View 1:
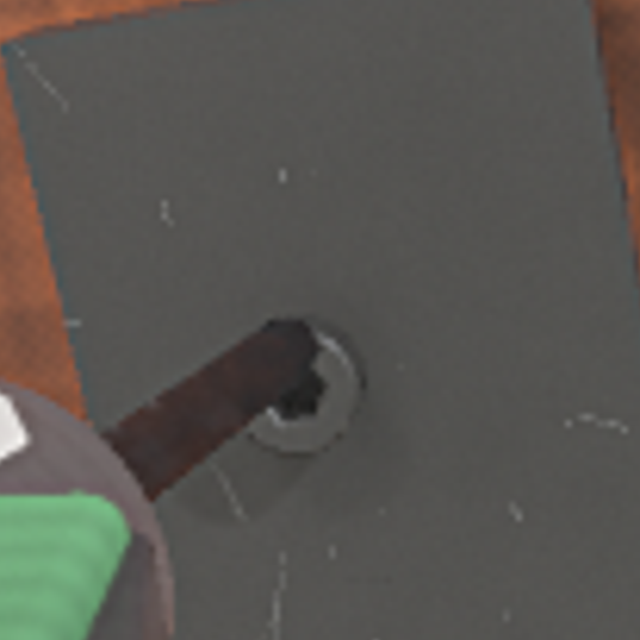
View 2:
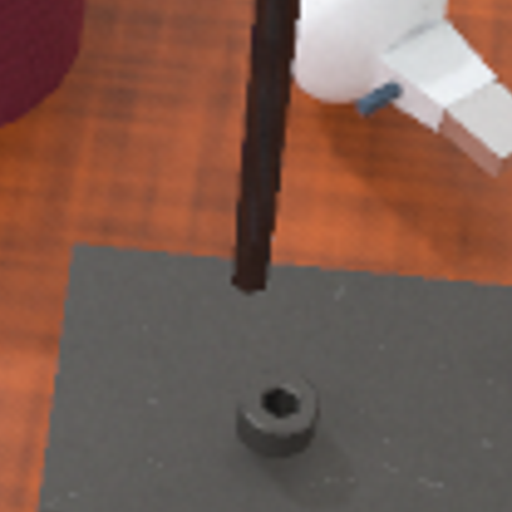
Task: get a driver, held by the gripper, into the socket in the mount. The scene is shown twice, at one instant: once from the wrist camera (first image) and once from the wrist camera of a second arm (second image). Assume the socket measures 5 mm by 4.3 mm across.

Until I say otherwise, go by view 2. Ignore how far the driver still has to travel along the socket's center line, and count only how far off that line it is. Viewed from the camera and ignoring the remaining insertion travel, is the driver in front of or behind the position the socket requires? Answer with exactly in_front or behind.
behind
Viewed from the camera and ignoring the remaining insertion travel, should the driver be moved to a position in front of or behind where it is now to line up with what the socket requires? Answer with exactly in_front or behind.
in_front
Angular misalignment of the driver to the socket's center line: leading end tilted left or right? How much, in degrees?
Right, 4°
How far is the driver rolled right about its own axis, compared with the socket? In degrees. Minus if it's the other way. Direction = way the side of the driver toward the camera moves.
-7
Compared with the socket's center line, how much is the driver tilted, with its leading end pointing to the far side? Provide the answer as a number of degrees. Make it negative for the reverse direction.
3
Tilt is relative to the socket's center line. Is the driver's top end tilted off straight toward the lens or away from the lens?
Toward the lens, 3 degrees.
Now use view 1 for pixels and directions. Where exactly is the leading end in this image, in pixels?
(290, 347)
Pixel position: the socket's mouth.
(292, 392)
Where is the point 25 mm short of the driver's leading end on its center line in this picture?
(215, 402)
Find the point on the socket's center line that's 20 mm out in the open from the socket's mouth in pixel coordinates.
(256, 452)
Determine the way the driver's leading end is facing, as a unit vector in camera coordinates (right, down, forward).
[0.04, -0.25, 0.97]
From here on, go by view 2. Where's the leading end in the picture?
(249, 280)
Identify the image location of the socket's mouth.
(281, 400)
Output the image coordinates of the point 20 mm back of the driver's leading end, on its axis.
(261, 168)
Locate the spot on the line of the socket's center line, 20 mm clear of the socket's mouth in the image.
(306, 299)
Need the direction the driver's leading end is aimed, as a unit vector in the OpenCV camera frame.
[0.10, 0.47, 0.88]
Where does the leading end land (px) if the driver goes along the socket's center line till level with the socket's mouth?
(230, 372)
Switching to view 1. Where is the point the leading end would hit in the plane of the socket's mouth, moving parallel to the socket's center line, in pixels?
(320, 301)
